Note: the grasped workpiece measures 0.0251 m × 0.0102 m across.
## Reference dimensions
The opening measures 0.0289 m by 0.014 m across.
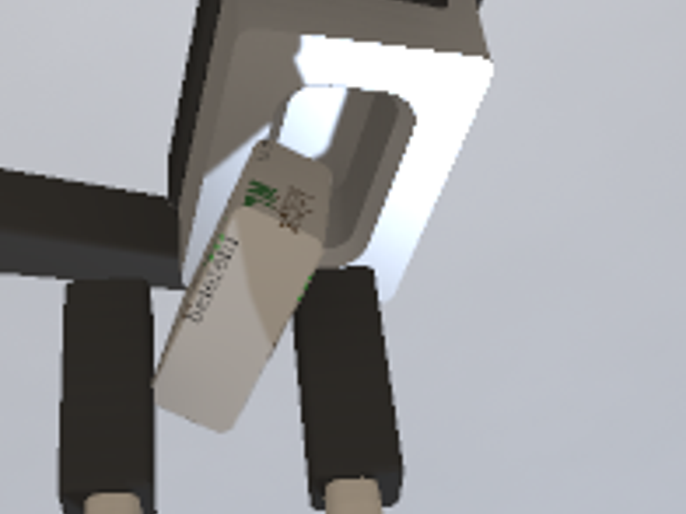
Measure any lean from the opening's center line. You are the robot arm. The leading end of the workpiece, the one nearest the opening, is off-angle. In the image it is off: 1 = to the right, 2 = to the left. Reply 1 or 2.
1
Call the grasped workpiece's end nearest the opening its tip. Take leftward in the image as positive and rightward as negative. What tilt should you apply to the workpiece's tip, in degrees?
6°
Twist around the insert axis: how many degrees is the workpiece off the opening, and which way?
13°, clockwise
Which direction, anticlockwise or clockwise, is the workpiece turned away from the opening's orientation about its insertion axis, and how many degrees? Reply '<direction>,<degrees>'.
clockwise,13
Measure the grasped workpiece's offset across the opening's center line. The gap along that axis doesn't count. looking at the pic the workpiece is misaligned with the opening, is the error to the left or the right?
to the left
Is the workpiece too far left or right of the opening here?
left
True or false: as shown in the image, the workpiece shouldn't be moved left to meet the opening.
True
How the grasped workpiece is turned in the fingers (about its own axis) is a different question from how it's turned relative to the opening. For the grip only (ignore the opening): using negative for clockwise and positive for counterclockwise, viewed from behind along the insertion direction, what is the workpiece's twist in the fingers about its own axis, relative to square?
-27°
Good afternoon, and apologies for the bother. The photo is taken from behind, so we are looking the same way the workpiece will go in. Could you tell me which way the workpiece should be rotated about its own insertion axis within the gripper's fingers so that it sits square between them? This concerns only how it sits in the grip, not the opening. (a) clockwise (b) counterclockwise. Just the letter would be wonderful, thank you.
b
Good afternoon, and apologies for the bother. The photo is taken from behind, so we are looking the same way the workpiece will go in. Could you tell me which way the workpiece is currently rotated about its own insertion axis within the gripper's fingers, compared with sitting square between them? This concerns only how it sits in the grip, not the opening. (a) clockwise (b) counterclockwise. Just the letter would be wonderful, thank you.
a
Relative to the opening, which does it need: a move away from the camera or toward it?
away
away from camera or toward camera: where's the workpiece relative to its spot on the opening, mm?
toward camera, 2.8 mm
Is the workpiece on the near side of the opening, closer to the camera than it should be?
Yes
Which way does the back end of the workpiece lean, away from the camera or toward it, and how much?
Toward the camera, 29 degrees.
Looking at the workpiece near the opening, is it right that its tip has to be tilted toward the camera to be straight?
Yes
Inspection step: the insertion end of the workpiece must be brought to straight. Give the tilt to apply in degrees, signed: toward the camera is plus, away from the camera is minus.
29°
